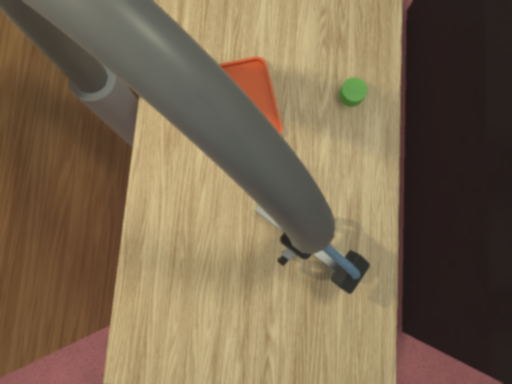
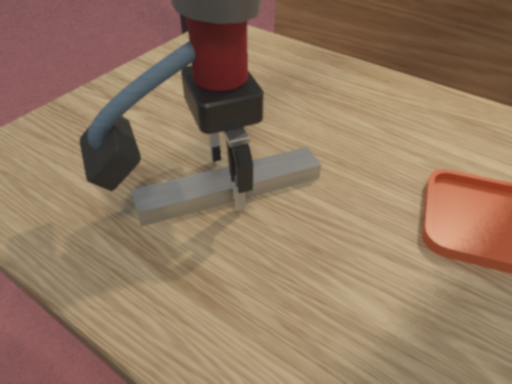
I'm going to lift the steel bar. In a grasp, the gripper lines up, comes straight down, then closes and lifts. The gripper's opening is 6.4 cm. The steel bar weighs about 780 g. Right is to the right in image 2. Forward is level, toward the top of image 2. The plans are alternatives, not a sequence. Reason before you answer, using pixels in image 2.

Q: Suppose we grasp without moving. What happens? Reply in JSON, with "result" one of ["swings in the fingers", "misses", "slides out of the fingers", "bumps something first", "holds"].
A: Open fingertips: (217, 161) and (237, 203)
Their height above the table: 0.6 cm
Way in: clear.
The fingers overlap it by 1.2 cm from their tips.
Width at the pads: 3.0 cm
Once gripped, the pads press on it head-on.
Weight: about 780 g
Center of mass: (229, 184), 0.1 cm horizontally from the middle of where it's gripped
The pads can hold that.
Answer: {"result": "holds"}

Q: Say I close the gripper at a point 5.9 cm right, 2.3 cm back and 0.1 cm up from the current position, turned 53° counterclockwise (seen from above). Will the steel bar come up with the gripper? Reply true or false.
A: Open fingertips: (255, 190) and (322, 204)
Their height above the table: 0.7 cm
Way in: a finger hits the steel bar at (255, 182).
Answer: false

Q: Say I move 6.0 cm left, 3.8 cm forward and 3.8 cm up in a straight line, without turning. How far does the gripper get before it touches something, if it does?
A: Path of the gripper's tip: (227, 181) to (166, 127)
Height above the table: 0.6 cm to 4.3 cm
After 1.3 cm, a finger hits the steel bar at (222, 190).
Answer: About 1.3 cm

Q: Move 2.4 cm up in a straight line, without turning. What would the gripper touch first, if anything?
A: Path of the gripper's tip: (227, 181) to (225, 163)
Height above the table: 0.6 cm to 3.0 cm
Nothing is in the way.
Answer: Nothing

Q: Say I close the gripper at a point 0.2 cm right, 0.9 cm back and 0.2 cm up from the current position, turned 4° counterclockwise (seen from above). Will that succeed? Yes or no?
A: Open fingertips: (216, 166) and (242, 208)
Their height above the table: 0.8 cm
Way in: clear.
The fingers overlap it by 1.0 cm from their tips.
Width at the pads: 3.1 cm
Once gripped, the pads press on it head-on.
Weight: about 780 g
Center of mass: (229, 184), 0.2 cm horizontally from the middle of where it's gripped
The pads can hold that.
Answer: Yes

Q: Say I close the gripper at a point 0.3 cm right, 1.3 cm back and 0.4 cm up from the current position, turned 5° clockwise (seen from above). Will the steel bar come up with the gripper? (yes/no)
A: Open fingertips: (222, 166) and (237, 211)
Their height above the table: 1.0 cm
Way in: clear.
The fingers overlap it by 0.8 cm from their tips.
Width at the pads: 3.1 cm
Once gripped, the pads press on it about 5° from head-on.
Weight: about 780 g
Center of mass: (229, 184), 0.2 cm horizontally from the middle of where it's gripped
The pads can hold that.
Answer: yes
